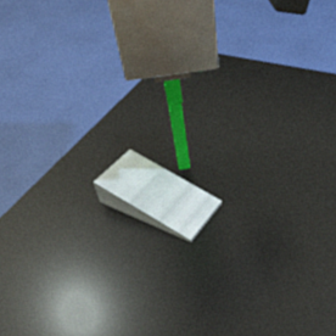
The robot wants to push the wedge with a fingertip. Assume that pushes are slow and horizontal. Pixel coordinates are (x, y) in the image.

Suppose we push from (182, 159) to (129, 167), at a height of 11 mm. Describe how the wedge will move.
It slides, and turns counterclockwise by about 20° (seen from above).
